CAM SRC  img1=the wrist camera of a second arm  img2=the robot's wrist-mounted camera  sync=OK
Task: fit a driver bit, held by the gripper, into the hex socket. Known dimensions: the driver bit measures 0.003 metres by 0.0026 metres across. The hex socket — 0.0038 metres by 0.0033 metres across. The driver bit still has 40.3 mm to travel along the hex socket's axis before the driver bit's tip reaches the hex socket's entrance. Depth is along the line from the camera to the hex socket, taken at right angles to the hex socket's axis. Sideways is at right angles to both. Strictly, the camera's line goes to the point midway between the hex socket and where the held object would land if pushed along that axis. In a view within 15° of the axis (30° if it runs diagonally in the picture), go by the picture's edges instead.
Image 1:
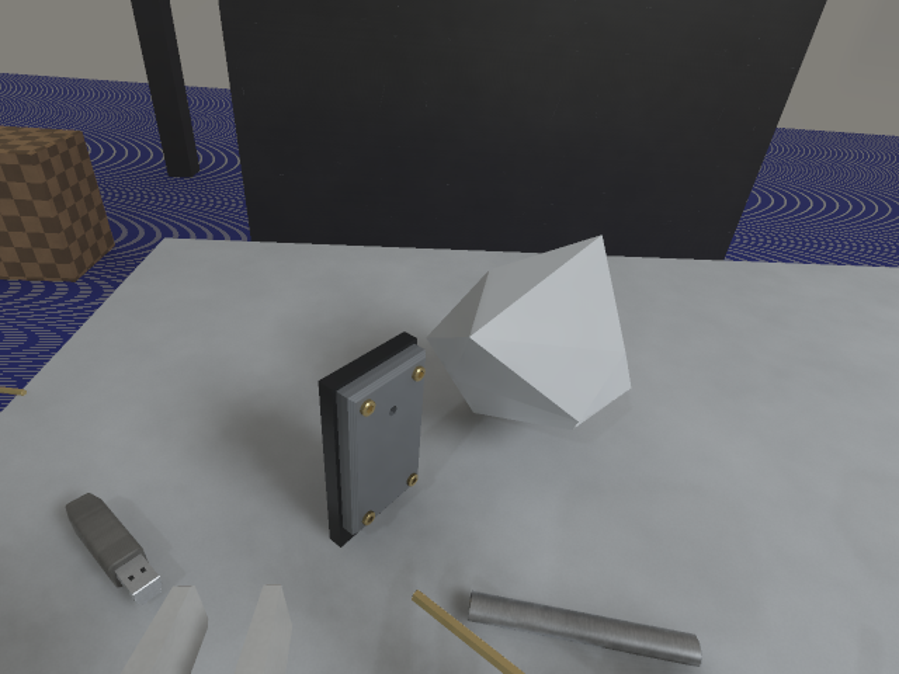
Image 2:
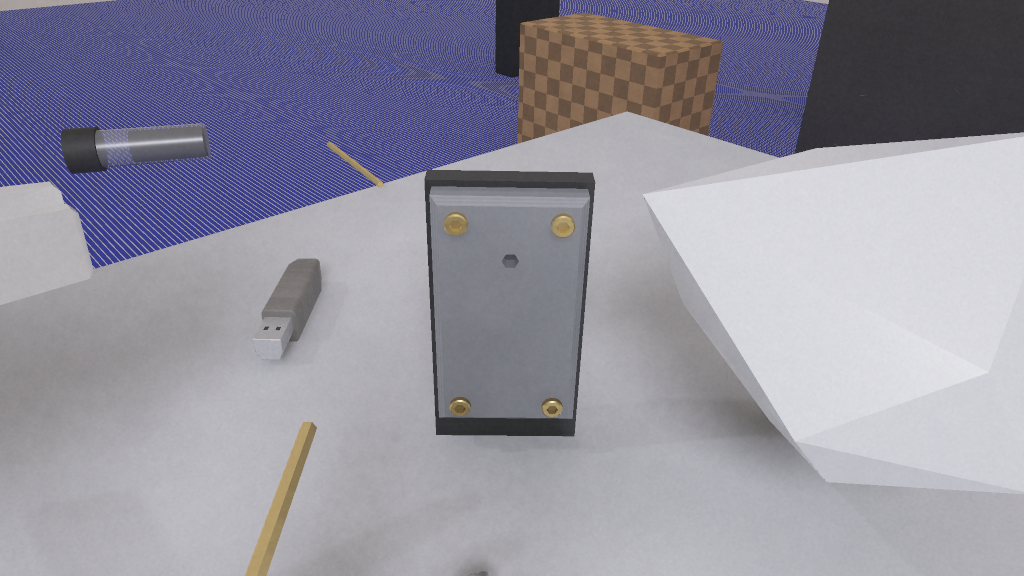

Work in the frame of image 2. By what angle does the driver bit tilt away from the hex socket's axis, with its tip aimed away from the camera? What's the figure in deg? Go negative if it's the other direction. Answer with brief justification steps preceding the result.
If it were straight, the driver bit would be seen about 44° from end-on
It's seen about 42° from end-on
Its tail end leans 44 - 42 = 2° toward the camera, so its tip points away from the camera
So: 2
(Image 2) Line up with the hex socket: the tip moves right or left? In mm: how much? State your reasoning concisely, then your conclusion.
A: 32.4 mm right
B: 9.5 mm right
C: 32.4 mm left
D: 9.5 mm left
Tip at (308, 427), hex socket at (510, 261)
Gap along the axis ≈ 40.3 mm
Pushed straight in, it lands at (351, 305)
Its miss has a component of 148.2 px left
Scale that way ≈ 4.58 px/mm
Offset = 148.2 / 4.58 = 32.4 mm
So: A
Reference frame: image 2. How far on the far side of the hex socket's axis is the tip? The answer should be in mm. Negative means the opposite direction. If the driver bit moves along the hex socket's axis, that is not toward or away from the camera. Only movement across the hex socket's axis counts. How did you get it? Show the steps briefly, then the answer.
Image 2: tip at (308, 427), hex socket at (510, 261)
Image 1: tip at (414, 594), hex socket at (393, 410)
Let g be the gap along the axis, d the offset away from image 2's camera, and s the offset to the right in image 2
s ≈ -32.3 mm
In image 2 it looks 28.9 mm out along the axis: 0.48 g + 0.86 d + 0.19 s = 28.9
In image 1 it looks 28.0 mm out along the axis: 0.87 g + 0.31 d + 0.39 s = 28.0
Solving: g = 40.1 mm, d = 18.3 mm
So: 18.3
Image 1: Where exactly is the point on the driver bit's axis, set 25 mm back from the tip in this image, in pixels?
(501, 663)
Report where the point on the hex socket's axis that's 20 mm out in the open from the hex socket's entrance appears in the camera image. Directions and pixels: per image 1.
(443, 441)
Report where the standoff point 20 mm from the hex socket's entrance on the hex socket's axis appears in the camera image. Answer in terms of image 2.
(510, 311)
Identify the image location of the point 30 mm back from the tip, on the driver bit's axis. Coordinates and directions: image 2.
(258, 567)
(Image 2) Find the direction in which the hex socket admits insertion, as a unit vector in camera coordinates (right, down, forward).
[-0.01, -0.51, 0.86]
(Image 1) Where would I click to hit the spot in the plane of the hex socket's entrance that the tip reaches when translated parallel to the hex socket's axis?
(305, 504)
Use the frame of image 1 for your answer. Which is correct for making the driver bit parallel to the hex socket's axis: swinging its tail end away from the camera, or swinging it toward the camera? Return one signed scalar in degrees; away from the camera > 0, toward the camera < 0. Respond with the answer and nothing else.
1
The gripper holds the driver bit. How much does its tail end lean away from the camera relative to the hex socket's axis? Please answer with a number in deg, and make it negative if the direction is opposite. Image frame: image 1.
-1
